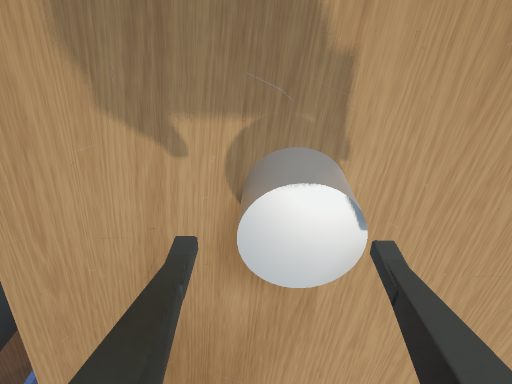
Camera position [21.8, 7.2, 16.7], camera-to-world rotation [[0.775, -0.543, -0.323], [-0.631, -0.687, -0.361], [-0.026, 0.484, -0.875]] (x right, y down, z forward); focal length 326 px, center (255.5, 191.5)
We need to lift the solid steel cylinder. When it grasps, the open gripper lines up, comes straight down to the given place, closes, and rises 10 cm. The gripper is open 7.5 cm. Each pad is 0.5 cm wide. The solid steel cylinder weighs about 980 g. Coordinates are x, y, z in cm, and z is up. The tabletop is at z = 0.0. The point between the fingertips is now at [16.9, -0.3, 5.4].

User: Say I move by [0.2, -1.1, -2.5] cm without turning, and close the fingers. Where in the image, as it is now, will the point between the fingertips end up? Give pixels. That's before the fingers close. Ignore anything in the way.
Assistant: [296, 225]

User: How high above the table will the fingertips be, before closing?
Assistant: 2.8 cm

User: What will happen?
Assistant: It's held firmly, and lifts cleanly.
